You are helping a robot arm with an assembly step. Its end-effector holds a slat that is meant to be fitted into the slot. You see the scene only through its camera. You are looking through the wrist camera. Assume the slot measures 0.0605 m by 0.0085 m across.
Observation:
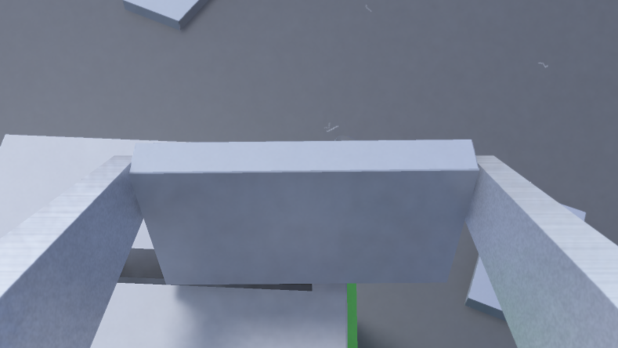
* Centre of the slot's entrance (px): (177, 267)
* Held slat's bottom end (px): (306, 269)
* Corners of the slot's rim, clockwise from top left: (46, 244), (314, 255), (313, 291), (35, 279)
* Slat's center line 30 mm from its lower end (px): (303, 182)
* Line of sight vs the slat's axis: 31°
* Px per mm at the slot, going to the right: 4.6
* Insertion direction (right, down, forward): [-0.02, 0.62, 0.79]
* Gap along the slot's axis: 0.46 cm
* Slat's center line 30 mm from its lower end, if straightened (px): (310, 191)
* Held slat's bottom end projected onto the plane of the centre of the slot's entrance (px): (305, 279)

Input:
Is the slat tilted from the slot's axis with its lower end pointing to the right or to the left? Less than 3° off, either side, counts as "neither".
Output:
neither

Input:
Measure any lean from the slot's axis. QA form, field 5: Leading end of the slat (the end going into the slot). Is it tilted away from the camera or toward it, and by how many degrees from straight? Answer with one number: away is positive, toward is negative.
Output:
-4°

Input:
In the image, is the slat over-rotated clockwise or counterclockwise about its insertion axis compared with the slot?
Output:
counterclockwise

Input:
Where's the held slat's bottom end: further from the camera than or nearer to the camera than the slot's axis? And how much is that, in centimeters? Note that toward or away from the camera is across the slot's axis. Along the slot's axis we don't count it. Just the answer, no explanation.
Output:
Nearer, 0.73 cm

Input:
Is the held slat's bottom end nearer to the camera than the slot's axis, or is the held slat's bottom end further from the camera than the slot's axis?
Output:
Nearer

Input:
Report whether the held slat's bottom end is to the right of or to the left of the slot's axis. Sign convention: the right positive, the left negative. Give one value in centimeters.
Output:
2.76
